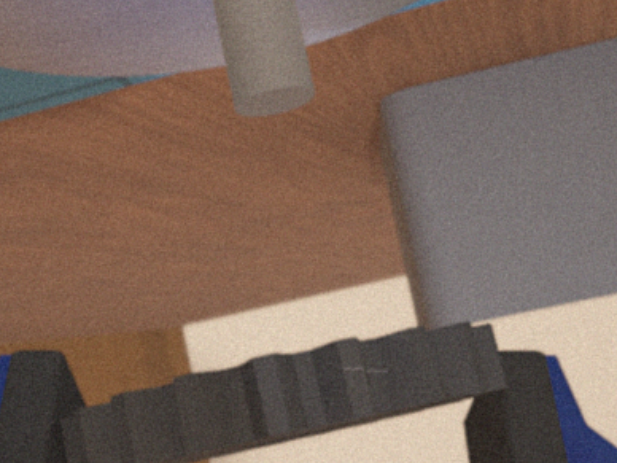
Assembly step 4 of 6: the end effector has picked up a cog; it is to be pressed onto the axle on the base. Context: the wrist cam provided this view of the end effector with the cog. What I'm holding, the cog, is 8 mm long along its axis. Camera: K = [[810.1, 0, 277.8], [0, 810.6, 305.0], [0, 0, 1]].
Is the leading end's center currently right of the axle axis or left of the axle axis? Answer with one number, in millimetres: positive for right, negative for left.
-7.9
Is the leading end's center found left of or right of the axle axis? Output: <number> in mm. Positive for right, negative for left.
-7.9
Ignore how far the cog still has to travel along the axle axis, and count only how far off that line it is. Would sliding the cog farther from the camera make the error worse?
No
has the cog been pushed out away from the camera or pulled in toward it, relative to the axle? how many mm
pulled in toward the camera, 16.2 mm
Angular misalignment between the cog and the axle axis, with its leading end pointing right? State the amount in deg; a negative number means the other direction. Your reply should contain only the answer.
-1.1
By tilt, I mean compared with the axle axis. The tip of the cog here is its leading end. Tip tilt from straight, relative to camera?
7.4° away from the camera.
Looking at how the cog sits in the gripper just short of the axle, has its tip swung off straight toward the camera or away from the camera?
Its tip has swung 7.4° away from the camera.
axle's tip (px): (274, 102)
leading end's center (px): (278, 379)
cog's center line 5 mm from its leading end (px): (286, 414)
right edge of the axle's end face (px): (314, 93)
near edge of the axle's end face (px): (273, 89)
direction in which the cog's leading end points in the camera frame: [-0.21, -0.96, 0.18]
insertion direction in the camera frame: [-0.20, -0.98, 0.05]
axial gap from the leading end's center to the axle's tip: 43.4 mm
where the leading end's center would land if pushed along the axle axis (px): (217, 79)
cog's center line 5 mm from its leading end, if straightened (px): (286, 414)
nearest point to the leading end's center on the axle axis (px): (329, 365)
